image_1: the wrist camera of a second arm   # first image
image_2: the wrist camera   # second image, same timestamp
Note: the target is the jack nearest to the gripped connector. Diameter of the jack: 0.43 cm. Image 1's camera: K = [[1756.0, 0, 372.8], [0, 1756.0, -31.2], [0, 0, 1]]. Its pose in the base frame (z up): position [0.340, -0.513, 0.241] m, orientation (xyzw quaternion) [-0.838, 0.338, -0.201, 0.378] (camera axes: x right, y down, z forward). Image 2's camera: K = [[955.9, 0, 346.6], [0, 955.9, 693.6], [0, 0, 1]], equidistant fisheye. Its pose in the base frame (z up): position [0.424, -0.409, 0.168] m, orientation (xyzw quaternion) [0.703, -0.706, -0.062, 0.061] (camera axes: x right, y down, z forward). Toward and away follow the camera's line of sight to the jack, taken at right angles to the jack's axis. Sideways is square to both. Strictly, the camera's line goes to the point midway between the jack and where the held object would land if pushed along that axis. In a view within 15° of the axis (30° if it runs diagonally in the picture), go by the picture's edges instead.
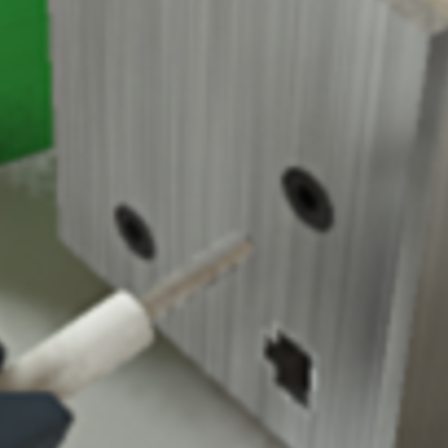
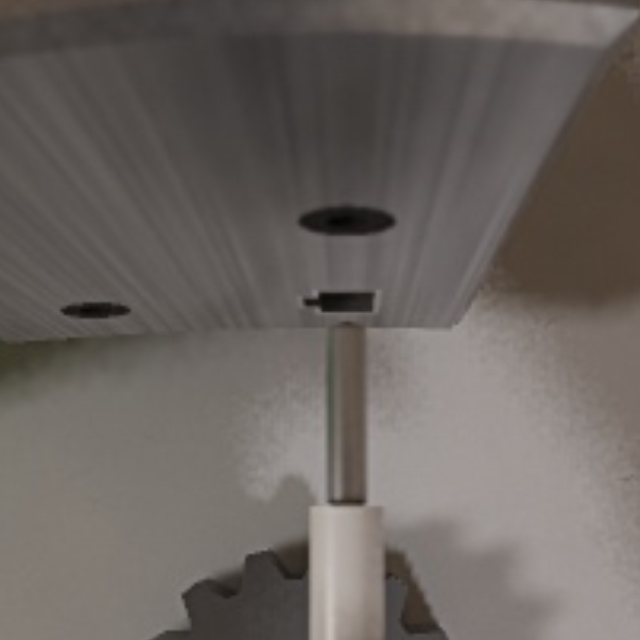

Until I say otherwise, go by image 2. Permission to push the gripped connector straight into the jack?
Yes. It's lined up and straight, so slide it straight in.
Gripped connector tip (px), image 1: (245, 241)
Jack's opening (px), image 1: (307, 199)
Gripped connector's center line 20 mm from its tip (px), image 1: (121, 327)
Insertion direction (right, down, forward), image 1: [0.69, -0.41, 0.59]
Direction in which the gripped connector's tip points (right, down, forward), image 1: [0.69, -0.41, 0.59]
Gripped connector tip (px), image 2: (347, 325)
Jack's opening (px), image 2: (347, 221)
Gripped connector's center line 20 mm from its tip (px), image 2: (347, 527)
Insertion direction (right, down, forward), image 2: [0.00, -0.98, -0.17]
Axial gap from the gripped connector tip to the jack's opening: 10.9 mm
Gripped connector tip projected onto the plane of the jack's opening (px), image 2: (347, 221)
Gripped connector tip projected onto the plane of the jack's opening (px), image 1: (307, 199)
